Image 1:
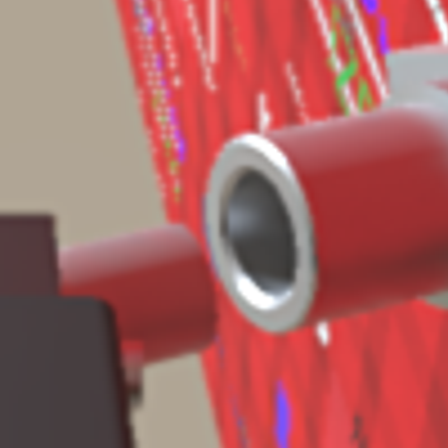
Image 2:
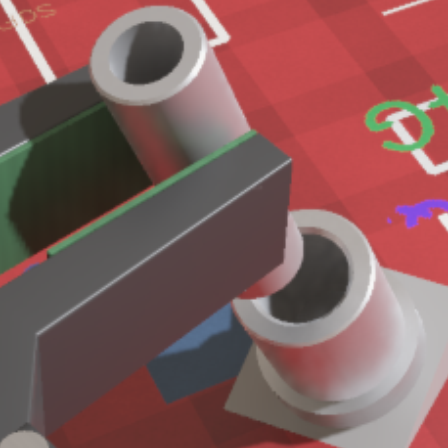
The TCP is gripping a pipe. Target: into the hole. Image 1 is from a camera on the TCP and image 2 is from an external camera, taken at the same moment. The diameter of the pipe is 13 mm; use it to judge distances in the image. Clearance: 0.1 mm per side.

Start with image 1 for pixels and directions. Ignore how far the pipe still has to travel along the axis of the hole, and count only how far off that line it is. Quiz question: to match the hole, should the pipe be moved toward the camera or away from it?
Away from it
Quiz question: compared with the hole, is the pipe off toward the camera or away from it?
Toward it
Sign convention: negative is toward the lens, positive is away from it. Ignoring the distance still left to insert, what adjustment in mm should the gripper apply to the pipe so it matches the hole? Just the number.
1.5
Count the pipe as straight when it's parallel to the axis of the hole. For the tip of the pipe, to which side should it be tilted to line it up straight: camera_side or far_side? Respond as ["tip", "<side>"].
["tip", "far_side"]
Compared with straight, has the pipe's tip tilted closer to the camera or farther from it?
Closer to the camera.
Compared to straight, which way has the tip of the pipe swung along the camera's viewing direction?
Toward the camera
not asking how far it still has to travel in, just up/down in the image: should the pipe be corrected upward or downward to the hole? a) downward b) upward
b
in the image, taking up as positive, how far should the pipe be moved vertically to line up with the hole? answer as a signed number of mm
+3.4 mm
